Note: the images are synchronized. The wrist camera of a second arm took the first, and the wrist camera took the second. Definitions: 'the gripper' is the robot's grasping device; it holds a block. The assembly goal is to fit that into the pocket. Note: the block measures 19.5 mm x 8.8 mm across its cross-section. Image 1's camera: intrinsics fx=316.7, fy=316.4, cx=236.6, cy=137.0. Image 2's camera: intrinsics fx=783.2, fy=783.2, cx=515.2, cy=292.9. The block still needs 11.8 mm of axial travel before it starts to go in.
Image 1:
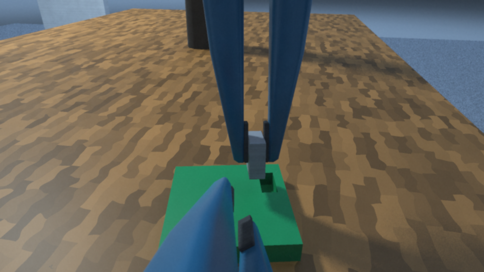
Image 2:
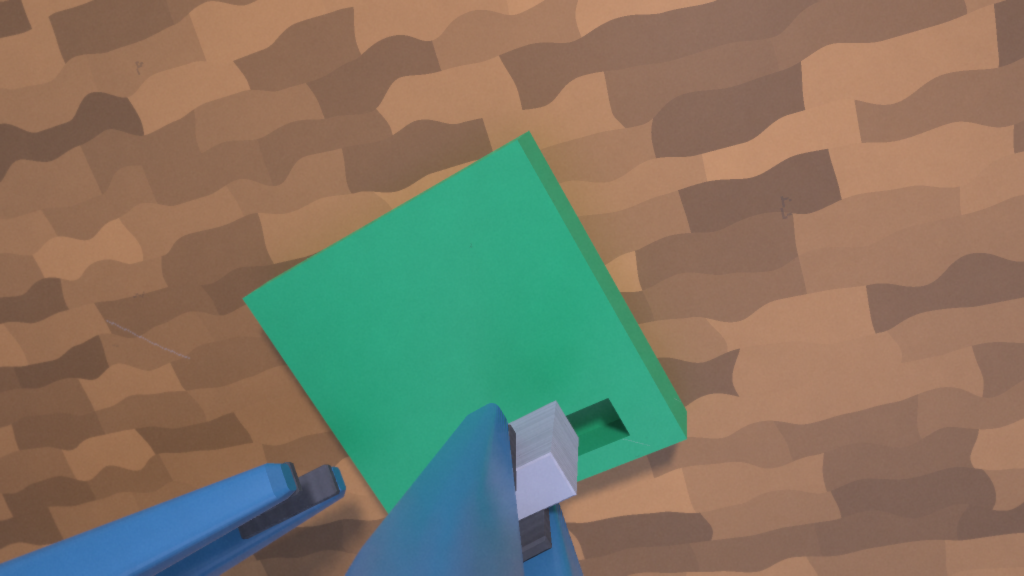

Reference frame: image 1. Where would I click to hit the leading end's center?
(255, 171)
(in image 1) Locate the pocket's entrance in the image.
(267, 182)
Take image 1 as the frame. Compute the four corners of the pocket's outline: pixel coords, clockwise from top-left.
(258, 173), (272, 172), (277, 192), (261, 192)
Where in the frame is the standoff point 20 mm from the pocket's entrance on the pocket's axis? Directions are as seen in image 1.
(269, 154)
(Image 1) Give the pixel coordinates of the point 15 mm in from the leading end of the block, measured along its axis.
(255, 147)
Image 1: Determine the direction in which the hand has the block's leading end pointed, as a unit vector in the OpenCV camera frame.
[0.01, 0.94, 0.35]
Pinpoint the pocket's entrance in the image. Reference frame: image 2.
(576, 434)
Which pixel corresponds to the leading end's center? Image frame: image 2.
(523, 439)
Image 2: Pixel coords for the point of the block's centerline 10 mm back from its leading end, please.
(518, 464)
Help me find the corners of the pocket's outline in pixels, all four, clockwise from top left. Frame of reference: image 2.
(524, 433), (608, 397), (630, 435), (546, 469)
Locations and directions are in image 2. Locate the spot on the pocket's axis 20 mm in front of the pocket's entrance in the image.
(562, 488)
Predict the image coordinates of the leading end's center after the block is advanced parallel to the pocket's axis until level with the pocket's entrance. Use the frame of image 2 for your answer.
(534, 410)
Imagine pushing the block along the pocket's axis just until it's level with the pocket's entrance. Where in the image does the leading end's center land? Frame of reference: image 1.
(254, 187)
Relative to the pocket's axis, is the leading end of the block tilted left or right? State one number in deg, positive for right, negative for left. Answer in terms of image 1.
+1
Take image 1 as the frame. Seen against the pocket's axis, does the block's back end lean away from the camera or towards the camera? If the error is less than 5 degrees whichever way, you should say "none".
Away
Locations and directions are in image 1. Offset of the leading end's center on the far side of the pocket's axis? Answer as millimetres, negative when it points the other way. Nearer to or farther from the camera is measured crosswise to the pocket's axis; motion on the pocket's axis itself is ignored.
-7
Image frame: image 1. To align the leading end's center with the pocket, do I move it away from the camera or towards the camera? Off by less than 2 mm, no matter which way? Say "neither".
Away
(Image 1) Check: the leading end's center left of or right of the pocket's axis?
Left
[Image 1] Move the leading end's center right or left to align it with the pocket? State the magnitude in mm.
8 mm right
